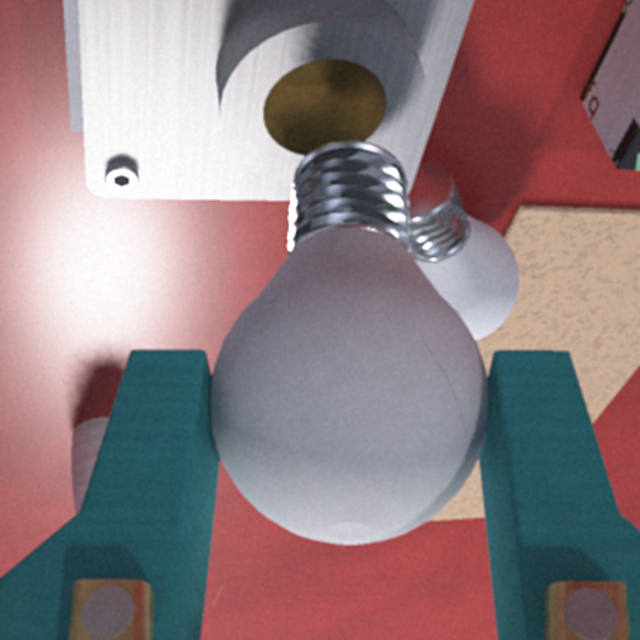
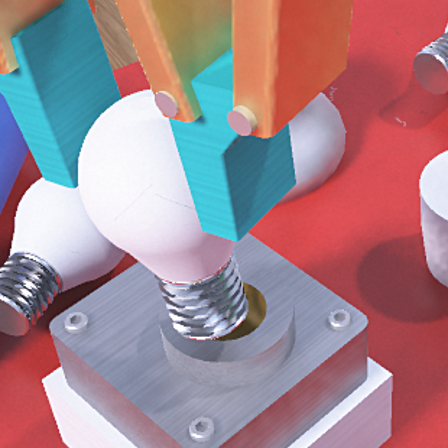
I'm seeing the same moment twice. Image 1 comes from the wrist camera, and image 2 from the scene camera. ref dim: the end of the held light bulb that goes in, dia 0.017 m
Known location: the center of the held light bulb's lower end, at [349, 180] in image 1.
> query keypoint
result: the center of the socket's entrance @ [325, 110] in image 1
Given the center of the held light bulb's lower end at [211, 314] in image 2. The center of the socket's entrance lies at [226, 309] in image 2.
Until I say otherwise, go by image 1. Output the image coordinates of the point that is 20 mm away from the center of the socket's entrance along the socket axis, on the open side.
[348, 210]
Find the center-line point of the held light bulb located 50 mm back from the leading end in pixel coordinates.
[349, 501]
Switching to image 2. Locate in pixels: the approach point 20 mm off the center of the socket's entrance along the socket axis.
[217, 246]
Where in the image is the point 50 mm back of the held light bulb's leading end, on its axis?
[148, 119]
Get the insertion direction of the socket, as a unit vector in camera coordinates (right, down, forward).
[0.00, 0.69, 0.73]
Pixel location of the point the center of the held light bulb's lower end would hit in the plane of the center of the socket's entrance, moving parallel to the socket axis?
[214, 336]
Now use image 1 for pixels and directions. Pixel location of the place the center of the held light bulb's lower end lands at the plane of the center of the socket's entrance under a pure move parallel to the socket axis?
[342, 147]
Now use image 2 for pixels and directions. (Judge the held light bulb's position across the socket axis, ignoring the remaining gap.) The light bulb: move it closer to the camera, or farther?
Farther
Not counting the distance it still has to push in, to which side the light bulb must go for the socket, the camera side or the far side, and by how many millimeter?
To the far side, 7.1 mm.
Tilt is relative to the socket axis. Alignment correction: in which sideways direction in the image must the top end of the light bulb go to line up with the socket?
Right
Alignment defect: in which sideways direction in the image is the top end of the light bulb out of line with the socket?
Left
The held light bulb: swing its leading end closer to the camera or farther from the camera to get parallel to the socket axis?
Farther
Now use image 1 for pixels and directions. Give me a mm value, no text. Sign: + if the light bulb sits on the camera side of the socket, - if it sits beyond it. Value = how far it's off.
-7.8
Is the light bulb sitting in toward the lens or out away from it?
out
